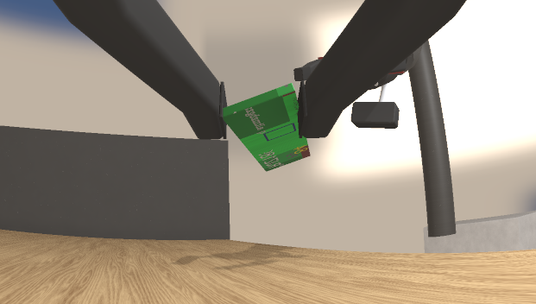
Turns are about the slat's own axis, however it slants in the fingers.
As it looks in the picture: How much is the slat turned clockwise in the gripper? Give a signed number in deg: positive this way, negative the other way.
-17
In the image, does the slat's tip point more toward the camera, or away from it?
Away
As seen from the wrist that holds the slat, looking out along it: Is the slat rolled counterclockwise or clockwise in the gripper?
Counterclockwise
